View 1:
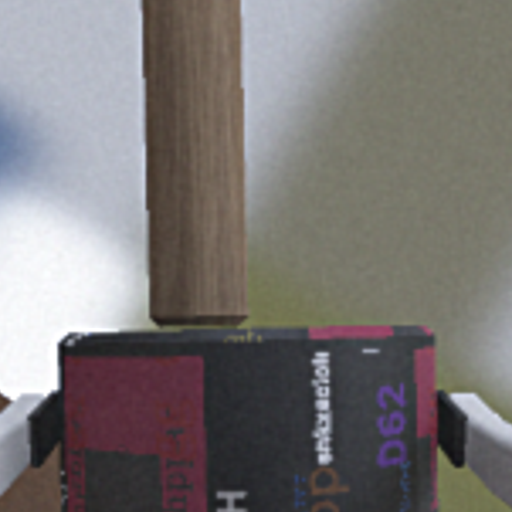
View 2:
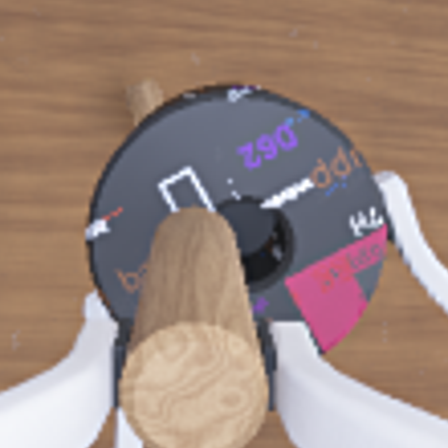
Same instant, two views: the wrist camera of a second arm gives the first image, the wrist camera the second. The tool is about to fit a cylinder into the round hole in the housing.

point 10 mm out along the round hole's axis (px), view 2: (247, 254)
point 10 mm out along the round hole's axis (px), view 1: (254, 277)
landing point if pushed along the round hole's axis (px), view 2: (194, 245)
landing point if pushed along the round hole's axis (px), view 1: (199, 330)
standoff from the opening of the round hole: 0.7 mm
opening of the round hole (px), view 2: (244, 245)
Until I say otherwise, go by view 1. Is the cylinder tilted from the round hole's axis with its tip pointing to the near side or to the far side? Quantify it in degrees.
0.0°
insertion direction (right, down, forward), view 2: [0.06, -0.22, 0.97]
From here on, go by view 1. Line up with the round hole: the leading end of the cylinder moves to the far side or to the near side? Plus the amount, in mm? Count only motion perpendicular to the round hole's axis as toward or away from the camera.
5.1 mm to the near side
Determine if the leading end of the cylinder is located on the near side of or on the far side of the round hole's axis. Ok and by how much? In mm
5.1 mm to the far side
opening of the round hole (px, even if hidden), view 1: (255, 328)
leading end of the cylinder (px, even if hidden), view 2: (194, 245)
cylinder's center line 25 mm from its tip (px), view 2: (193, 269)
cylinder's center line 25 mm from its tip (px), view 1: (196, 203)
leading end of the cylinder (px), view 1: (199, 327)
